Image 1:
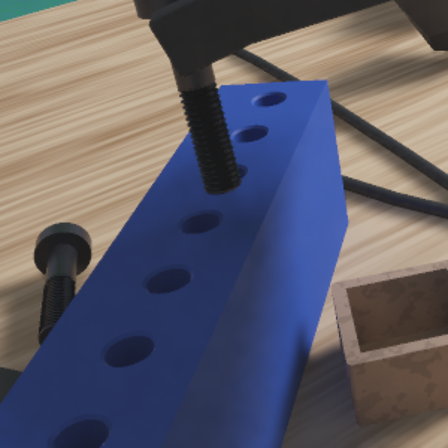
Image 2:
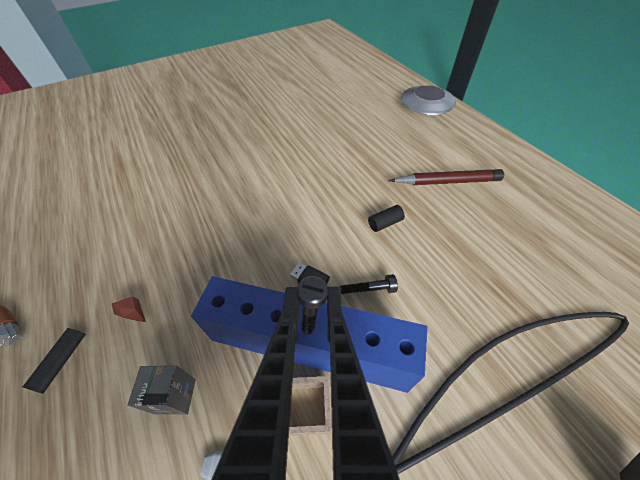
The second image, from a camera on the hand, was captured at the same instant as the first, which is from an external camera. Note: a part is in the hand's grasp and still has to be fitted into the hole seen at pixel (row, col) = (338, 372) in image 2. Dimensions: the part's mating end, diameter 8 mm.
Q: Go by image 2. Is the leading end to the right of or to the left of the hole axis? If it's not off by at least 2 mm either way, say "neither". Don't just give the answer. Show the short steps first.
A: Leading end at (307, 328), hole at (372, 338)
Gap along the axis ≈ 6.8 mm
Pushed straight in, it lands at (308, 332)
Its miss has a component of 64.4 px to the left
Scale that way ≈ 1.64 px/mm
Offset = 64.4 / 1.64 = 39.3 mm
So: left

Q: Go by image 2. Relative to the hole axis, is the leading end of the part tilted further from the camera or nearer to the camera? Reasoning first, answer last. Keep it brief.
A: If it were straight, the part would be seen about 21° from end-on
It's seen about 25° from end-on
Its top leans 25 - 21 = 4° further from the camera, so its leading end points nearer to the camera
So: nearer
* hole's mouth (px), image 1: (249, 133)
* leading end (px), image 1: (223, 187)
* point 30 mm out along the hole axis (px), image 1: (228, 20)
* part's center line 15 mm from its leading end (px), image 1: (206, 121)
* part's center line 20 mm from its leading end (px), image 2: (309, 312)
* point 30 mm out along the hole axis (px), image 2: (379, 319)
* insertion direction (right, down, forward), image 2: [0.01, 0.60, 0.80]
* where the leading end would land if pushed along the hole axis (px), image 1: (229, 215)
